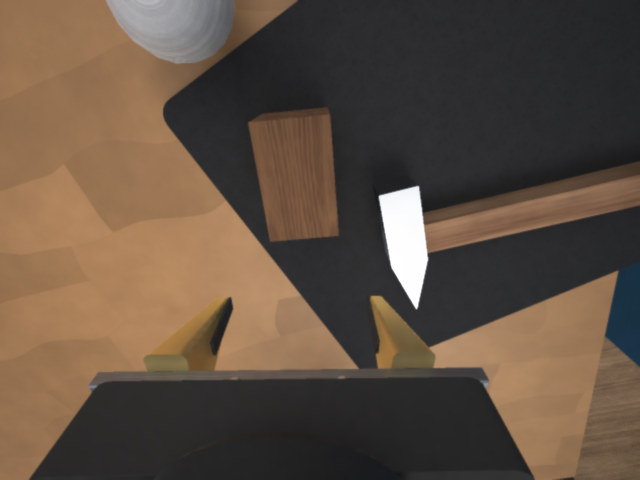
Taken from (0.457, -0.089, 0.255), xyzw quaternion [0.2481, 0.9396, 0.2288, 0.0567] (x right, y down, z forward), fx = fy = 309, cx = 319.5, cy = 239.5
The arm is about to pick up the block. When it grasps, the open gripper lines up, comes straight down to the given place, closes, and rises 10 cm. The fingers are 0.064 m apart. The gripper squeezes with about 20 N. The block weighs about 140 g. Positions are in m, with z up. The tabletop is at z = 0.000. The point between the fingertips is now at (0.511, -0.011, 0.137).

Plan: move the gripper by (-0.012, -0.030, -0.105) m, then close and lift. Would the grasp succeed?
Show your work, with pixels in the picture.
Open fingertips: (256, 176) and (343, 175)
Their height above the table: 0.031 m
Way in: clear.
The fingers overlap it by 0.025 m from their tips.
Width at the pads: 0.049 m
Once gripped, the pads press on it about 5° from head-on.
Weight: about 140 g
Center of mass: (299, 172), 0.003 m horizontally from the middle of where it's gripped
The pads can hold that.
Answer: Yes

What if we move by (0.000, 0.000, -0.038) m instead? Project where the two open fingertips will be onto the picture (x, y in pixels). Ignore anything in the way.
(248, 261) and (356, 260)

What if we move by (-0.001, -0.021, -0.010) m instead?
(212, 259) and (345, 257)

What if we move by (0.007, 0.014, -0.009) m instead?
(241, 315) and (362, 314)

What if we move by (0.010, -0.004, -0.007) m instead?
(216, 295) and (343, 294)
